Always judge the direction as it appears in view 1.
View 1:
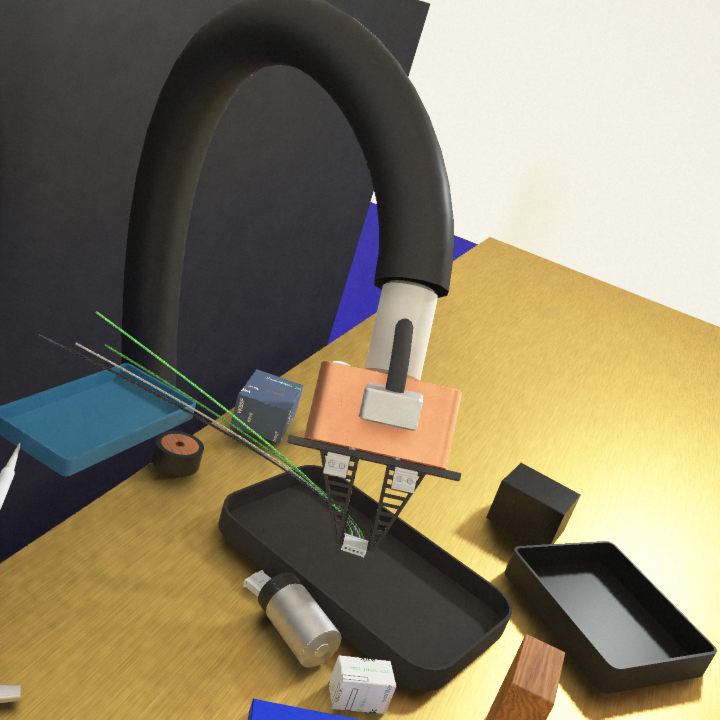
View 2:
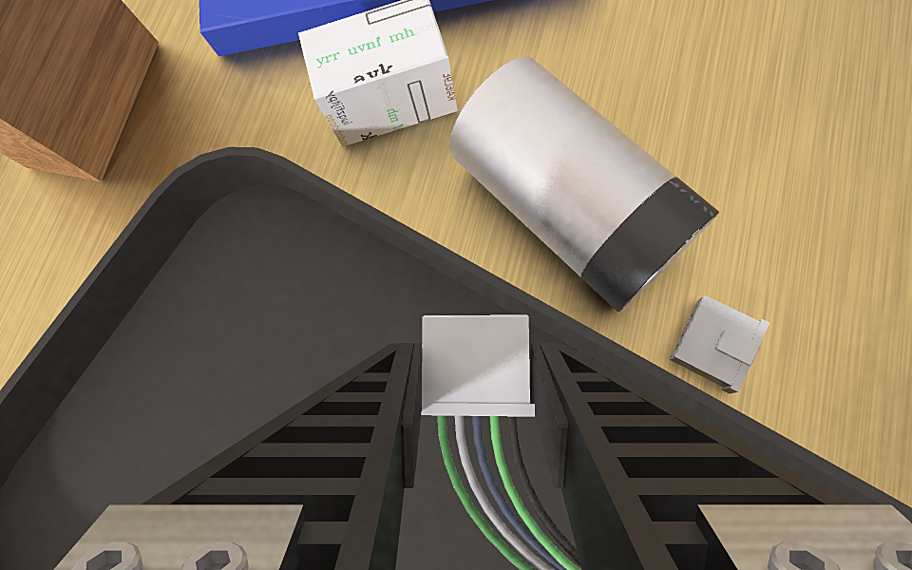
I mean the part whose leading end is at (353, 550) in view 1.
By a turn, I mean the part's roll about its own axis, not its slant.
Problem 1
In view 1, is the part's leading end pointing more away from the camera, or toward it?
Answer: Toward
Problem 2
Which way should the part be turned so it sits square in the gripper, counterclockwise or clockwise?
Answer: Counterclockwise
